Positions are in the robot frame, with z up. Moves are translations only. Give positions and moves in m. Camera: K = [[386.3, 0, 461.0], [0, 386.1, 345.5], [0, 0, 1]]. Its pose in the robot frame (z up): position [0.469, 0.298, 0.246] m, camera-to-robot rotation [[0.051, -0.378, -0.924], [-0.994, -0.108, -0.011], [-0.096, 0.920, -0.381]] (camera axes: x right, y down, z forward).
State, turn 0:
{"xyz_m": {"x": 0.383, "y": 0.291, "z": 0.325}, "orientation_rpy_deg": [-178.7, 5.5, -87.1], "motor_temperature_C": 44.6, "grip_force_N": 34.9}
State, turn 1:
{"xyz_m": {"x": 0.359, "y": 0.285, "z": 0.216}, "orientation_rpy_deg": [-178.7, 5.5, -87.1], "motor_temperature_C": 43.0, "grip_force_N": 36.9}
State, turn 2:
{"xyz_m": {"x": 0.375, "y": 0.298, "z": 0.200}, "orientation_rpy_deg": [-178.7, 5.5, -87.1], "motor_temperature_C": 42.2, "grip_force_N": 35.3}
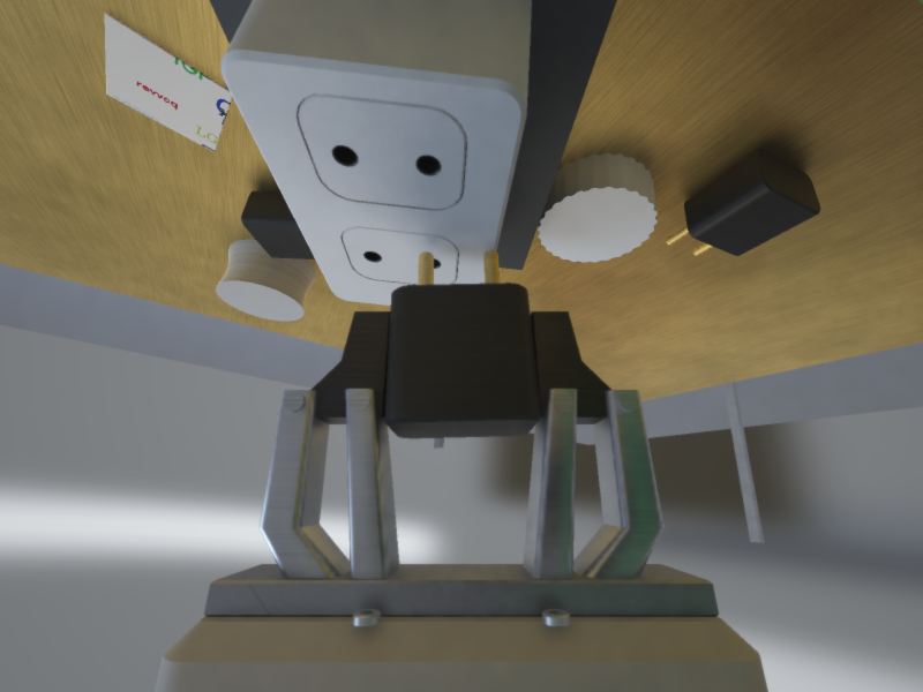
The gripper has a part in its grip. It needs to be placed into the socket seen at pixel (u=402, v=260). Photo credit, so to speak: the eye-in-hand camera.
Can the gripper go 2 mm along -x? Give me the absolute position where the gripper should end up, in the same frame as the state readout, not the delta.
{"x": 0.373, "y": 0.298, "z": 0.200}
